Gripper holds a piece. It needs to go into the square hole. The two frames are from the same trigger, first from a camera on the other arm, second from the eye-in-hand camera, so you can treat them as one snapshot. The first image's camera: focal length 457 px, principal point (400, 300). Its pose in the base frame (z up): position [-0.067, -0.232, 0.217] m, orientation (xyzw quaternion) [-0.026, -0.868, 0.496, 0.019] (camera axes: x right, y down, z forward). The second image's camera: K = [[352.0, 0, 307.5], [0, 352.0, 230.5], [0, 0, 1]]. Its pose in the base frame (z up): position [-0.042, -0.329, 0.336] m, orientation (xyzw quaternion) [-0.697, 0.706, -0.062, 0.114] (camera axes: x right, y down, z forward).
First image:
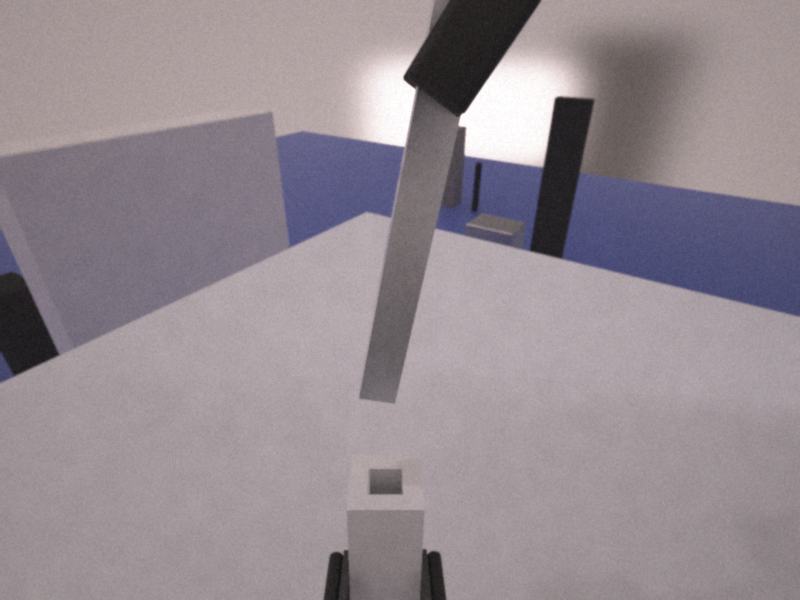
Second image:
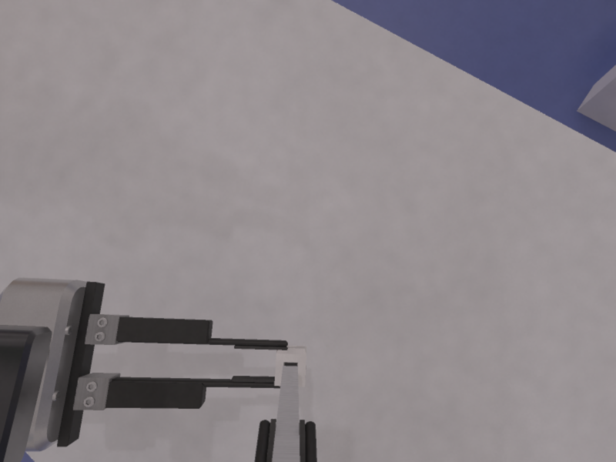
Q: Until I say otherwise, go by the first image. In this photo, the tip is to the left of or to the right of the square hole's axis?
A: Left
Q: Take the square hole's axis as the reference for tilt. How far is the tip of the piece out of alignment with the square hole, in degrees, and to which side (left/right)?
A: 10.0 degrees, left
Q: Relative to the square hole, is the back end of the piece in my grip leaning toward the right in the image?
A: Yes
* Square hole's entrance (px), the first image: (385, 480)
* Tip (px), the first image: (377, 390)
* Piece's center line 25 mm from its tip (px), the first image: (399, 283)
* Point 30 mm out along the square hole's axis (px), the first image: (386, 372)
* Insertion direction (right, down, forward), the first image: [-0.02, 0.91, 0.41]
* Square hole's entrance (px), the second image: (290, 370)
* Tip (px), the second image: (290, 373)
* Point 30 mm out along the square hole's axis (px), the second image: (289, 379)
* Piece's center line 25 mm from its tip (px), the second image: (289, 394)
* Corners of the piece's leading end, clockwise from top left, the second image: (282, 365), (298, 366), (297, 381), (282, 381)
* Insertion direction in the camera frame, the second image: [-0.04, 0.23, 0.97]
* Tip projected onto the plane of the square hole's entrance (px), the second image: (290, 366)
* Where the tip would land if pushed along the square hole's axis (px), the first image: (377, 480)
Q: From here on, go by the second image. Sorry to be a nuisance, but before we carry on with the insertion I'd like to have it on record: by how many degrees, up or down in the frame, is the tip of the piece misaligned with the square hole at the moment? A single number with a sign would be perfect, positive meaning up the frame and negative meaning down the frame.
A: +10.0°
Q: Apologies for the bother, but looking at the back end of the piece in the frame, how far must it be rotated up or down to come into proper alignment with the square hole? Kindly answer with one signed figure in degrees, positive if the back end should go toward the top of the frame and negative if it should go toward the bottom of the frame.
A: +10.0°
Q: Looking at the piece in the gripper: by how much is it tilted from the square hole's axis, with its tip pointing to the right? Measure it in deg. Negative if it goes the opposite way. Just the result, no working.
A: 0.2
